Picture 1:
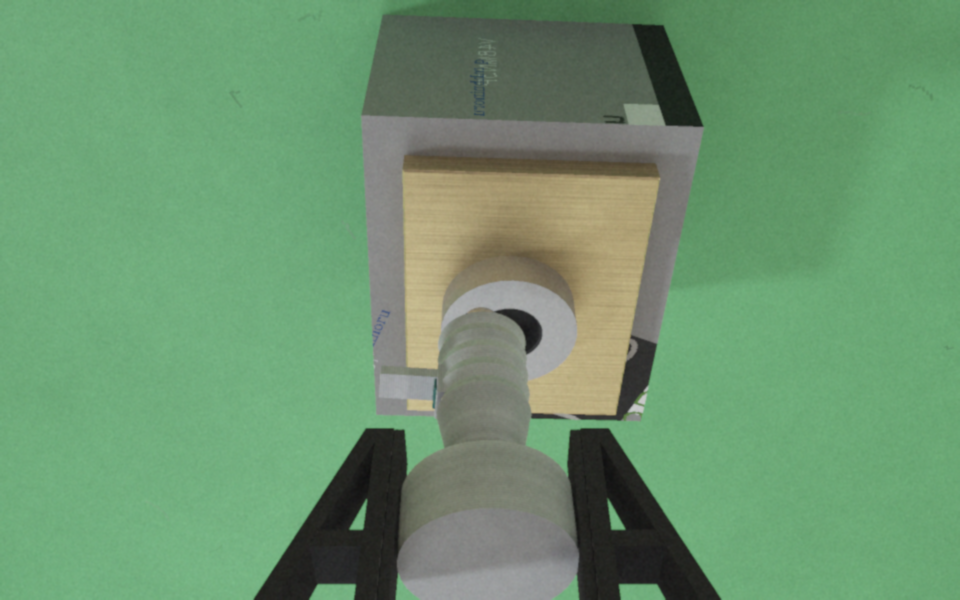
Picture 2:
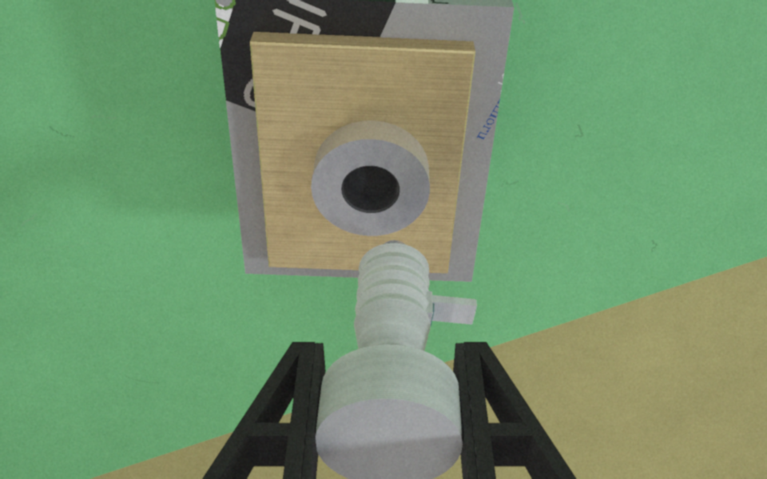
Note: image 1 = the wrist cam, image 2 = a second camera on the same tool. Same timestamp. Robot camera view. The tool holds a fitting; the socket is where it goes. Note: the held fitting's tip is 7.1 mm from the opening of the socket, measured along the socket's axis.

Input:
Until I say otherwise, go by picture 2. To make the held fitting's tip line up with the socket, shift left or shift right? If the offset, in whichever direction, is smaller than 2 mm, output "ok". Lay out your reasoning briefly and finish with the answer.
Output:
Leading end at [394, 250], socket at [370, 190]
Gap along the axis ≈ 7.1 mm
Pushed straight in, it lands at [394, 227]
Its miss has a component of 24.9 px right
Scale that way ≈ 5.08 px/mm
Offset = 24.9 / 5.08 = 4.9 mm
Final answer: left

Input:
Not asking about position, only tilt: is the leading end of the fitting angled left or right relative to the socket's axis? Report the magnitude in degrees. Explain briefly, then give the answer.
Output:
Leading end at [394, 250]
30 mm back along its center line: [390, 370]
If it were straight, that would be at [394, 371]
The difference has a component of 3.3 px left
At about 6.21 px/mm, that's 3.3 / 6.21 = 0.5 mm
Its back end leans asin(0.5 / 30) = 1° that way, so its leading end points right
Final answer: 1° right

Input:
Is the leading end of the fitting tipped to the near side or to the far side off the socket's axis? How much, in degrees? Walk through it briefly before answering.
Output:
If it were straight, the fitting would be seen about 40° from end-on
It's seen about 40° from end-on
Its back end leans 40 - 40 = 0°
Final answer: 0°

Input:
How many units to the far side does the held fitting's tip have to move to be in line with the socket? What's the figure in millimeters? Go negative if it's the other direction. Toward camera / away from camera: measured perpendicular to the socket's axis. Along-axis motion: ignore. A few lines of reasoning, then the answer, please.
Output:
Picture 2: leading end at [394, 250], socket at [370, 190]
Picture 1: leading end at [481, 319], socket at [508, 334]
Let g be the gap along the axis, d the offset away from picture 2's camera, and s the offset to the right in picture 2
s ≈ 4.9 mm
In picture 2 it looks 11.4 mm out along the axis: 0.58 g + 0.81 d - 0.02 s = 11.4
In picture 1 it looks -2.4 mm out along the axis: 0.66 g - 0.75 d - 0.05 s = -2.4
Solving: g = 7.1 mm, d = 9.1 mm
Final answer: -9.1
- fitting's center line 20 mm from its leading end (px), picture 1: [483, 414]
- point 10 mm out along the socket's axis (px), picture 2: [369, 221]
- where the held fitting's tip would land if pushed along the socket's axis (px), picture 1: [480, 291]

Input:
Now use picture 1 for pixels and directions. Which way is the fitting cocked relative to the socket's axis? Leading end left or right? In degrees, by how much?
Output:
1° left

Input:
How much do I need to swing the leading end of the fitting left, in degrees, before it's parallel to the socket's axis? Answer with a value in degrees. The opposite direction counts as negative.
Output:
-1
